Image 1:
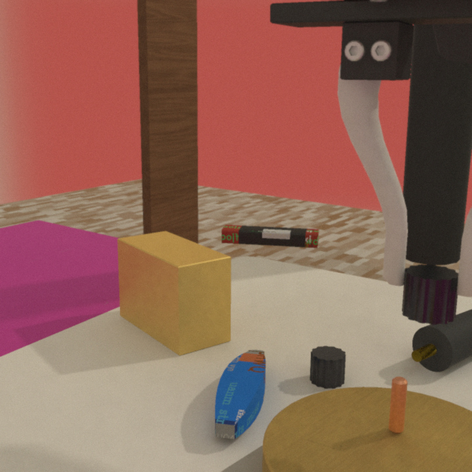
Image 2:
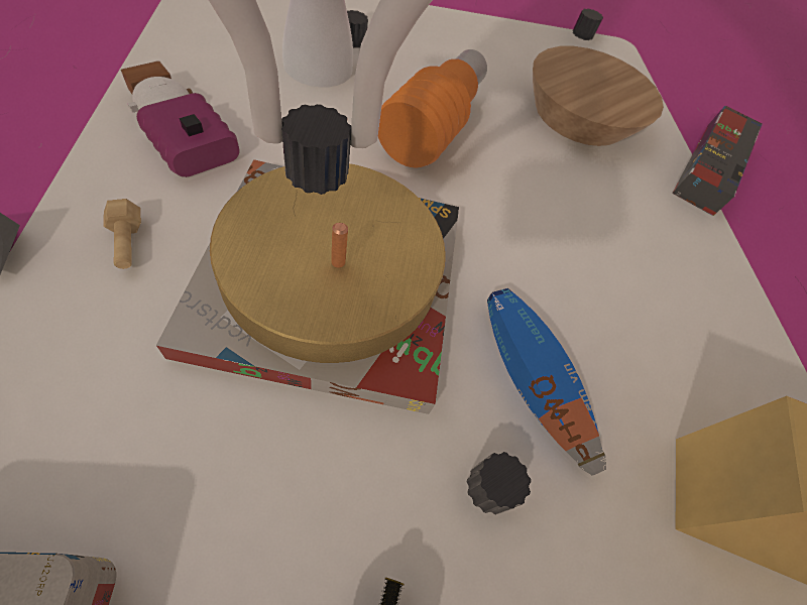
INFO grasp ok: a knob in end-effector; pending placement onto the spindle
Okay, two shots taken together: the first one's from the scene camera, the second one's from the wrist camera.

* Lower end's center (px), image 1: (428, 314)
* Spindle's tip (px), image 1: (399, 378)
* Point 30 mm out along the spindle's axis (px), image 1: (406, 295)
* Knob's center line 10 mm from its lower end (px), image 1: (430, 285)
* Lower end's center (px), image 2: (317, 171)
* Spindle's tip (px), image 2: (340, 226)
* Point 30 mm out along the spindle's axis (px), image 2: (344, 151)
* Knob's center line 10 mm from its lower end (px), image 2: (316, 141)
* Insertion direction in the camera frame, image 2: [-0.15, 0.53, 0.84]
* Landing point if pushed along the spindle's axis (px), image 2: (317, 229)
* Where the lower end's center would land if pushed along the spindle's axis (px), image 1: (422, 381)
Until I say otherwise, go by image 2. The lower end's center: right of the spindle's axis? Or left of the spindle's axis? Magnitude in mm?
Left, 7.2 mm
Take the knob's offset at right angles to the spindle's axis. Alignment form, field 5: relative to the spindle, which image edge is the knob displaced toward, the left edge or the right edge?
Left edge
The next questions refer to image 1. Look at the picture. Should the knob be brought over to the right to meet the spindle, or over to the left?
left
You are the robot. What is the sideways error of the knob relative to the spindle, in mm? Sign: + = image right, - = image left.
+7.4 mm
